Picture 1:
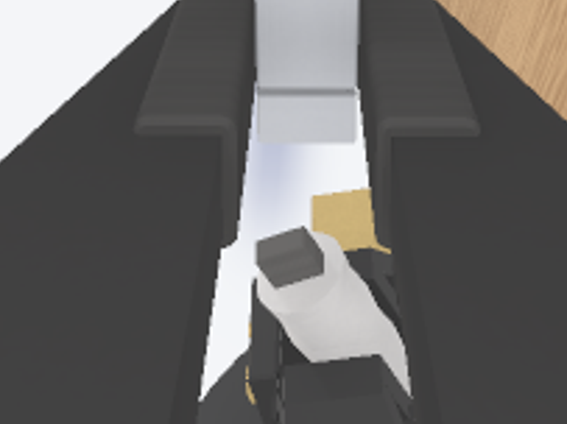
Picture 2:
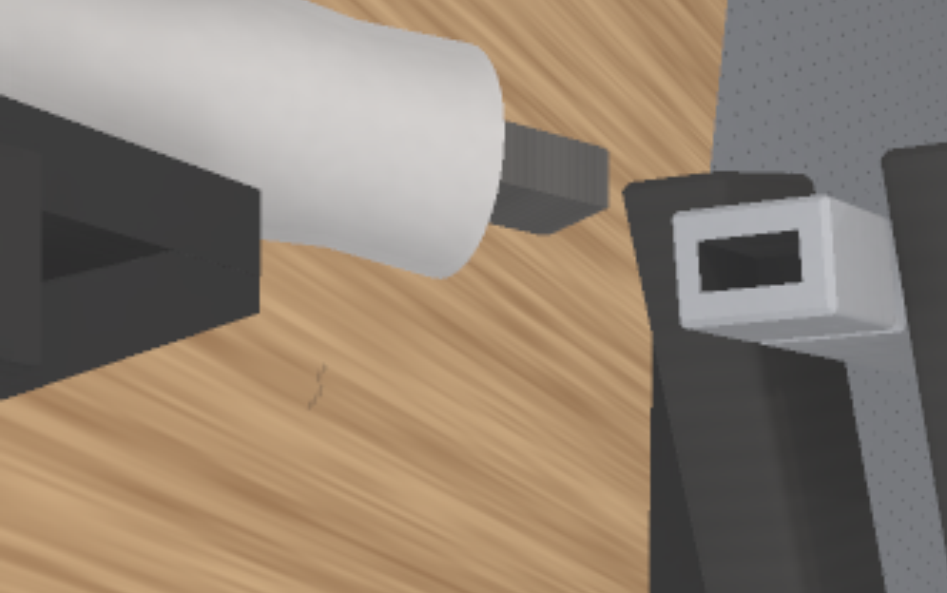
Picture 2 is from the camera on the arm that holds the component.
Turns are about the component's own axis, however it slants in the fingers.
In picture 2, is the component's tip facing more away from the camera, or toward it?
Away

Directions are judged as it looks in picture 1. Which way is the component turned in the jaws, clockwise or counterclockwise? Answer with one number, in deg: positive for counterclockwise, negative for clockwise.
0

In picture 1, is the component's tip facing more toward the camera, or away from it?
Toward
